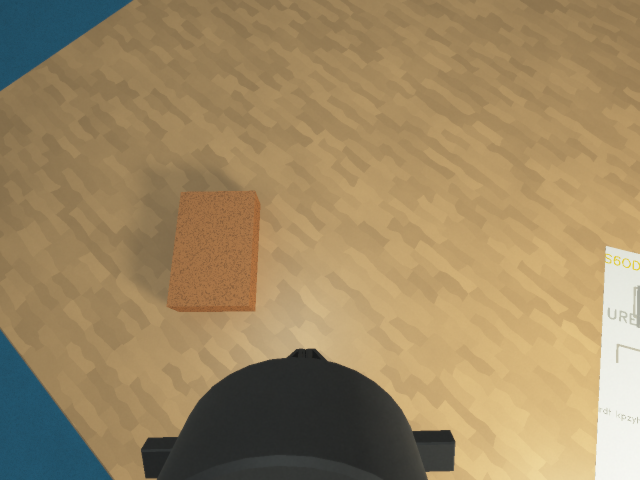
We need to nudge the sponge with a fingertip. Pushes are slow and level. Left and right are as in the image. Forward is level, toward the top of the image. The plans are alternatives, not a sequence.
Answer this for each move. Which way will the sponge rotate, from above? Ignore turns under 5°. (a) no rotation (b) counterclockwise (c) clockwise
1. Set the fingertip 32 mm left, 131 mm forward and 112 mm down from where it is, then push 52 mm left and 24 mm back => b
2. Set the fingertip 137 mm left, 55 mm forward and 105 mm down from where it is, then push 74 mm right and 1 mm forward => b
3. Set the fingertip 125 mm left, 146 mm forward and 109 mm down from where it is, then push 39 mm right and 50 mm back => c
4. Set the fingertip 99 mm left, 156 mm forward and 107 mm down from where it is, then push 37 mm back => b
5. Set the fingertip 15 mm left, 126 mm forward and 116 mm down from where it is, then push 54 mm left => b
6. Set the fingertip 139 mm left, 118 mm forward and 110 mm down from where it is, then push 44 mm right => c
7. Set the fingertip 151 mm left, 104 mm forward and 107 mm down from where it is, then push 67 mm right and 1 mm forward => c
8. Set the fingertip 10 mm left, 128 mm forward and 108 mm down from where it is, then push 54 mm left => b
